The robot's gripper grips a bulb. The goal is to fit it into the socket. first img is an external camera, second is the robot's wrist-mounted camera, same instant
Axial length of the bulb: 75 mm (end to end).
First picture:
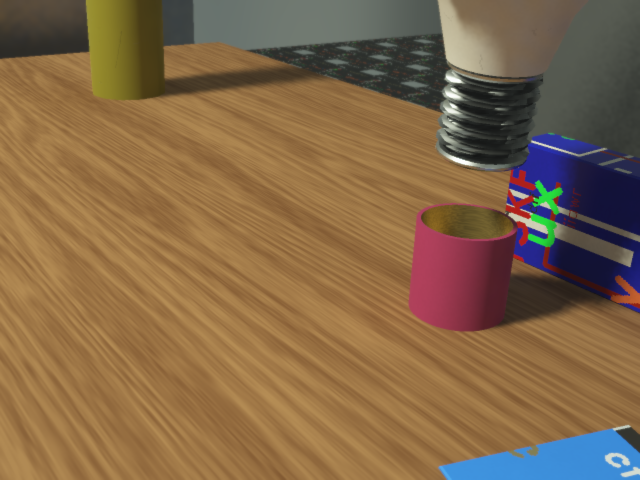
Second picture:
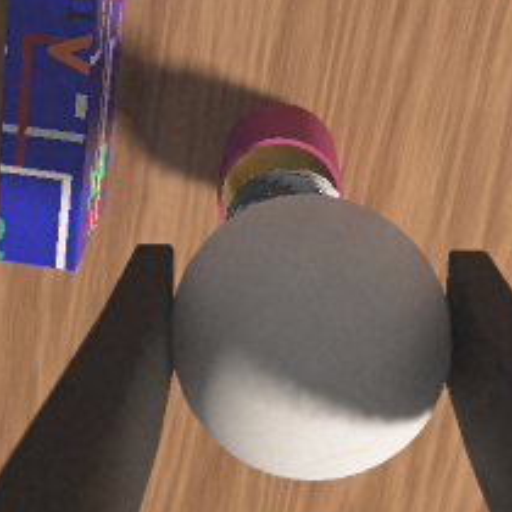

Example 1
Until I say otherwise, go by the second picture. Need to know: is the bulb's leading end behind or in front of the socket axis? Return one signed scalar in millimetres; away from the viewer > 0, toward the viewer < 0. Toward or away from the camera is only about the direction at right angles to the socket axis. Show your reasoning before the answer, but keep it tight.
The second picture: leading end at (285, 224), socket at (279, 198)
The first picture: leading end at (480, 154), socket at (466, 221)
Let g be the gap along the axis, d the offset away from the second picture's camera, and s the offset to the right in the second picture
s ≈ 1.2 mm
In the second picture it looks 5.4 mm out along the axis: 0.37 g + 0.93 d - 0.01 s = 5.4
In the first picture it looks 18.7 mm out along the axis: 0.93 g + 0.18 d - 0.31 s = 18.7
Solving: g = 21.0 mm, d = -2.5 mm
Answer: -2.5
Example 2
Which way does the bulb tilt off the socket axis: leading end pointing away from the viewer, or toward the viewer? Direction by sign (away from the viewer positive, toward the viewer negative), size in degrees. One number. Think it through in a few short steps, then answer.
Leading end at (285, 224)
50 mm back along its center line: (306, 323)
If it were straight, that would be at (287, 346)
The difference has a component of 22.8 px toward the viewer
At about 5.58 px/mm, that's 22.8 / 5.58 = 4.1 mm
Its rear end leans asin(4.1 / 50) = 5° that way, so its leading end points away from the viewer
Answer: 5
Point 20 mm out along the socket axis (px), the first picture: (474, 154)
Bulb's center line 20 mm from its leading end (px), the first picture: (492, 84)
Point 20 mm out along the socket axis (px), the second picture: (279, 233)
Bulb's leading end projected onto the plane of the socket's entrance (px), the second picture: (285, 188)
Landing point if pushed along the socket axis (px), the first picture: (471, 224)
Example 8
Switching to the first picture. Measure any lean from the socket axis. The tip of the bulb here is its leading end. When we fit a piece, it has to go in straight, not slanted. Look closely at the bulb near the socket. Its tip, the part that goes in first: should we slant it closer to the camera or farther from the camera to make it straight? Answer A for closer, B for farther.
A
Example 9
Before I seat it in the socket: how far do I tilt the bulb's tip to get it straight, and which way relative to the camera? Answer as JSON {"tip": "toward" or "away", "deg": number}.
{"tip": "toward", "deg": 5}
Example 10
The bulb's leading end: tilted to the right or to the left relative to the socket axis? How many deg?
2° left
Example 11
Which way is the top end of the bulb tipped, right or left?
It's tipped right.
